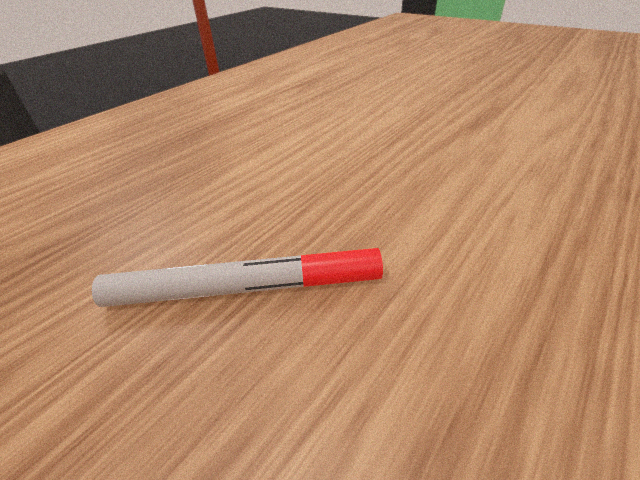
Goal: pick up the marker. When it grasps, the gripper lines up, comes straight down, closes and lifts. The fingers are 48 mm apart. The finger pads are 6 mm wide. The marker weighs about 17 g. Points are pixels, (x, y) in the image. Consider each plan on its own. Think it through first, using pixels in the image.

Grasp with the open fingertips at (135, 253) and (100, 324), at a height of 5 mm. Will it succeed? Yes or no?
Way in: clear.
The fingers overlap it by 11 mm from their tips.
Width at the pads: 15 mm
Once gripped, the pads press on it head-on.
Weight: about 17 g
Center of mass: (243, 276), 65 mm horizontally from the middle of where it's gripped
The pads can hold that.
Answer: Yes

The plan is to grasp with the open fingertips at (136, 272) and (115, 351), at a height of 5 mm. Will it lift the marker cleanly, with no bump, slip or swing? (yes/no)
Way in: clear.
The fingers overlap it by 11 mm from their tips.
Width at the pads: 16 mm
Once gripped, the pads press on it head-on.
Weight: about 17 g
Center of mass: (243, 276), 57 mm horizontally from the middle of where it's gripped
The pads can hold that.
Answer: yes

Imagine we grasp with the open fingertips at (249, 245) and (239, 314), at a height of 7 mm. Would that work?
Way in: clear.
The fingers overlap it by 9 mm from their tips.
Width at the pads: 15 mm
Once gripped, the pads press on it head-on.
Weight: about 17 g
Center of mass: (243, 276), 0 mm horizontally from the middle of where it's gripped
The pads can hold that.
Answer: Yes

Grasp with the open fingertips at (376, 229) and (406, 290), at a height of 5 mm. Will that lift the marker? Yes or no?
Way in: clear.
Between the pads: nothing. They close 5 mm to the side of it.
Answer: No

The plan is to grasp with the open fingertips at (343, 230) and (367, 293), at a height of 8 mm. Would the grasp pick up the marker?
Way in: clear.
The fingers overlap it by 9 mm from their tips.
Width at the pads: 15 mm
Once gripped, the pads press on it head-on.
Weight: about 17 g
Center of mass: (243, 276), 58 mm horizontally from the middle of where it's gripped
The pads can hold that.
Answer: Yes.

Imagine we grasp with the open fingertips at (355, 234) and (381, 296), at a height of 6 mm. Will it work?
Way in: clear.
The fingers overlap it by 11 mm from their tips.
Width at the pads: 16 mm
Once gripped, the pads press on it head-on.
Weight: about 17 g
Center of mass: (243, 276), 65 mm horizontally from the middle of where it's gripped
The pads can hold that.
Answer: Yes
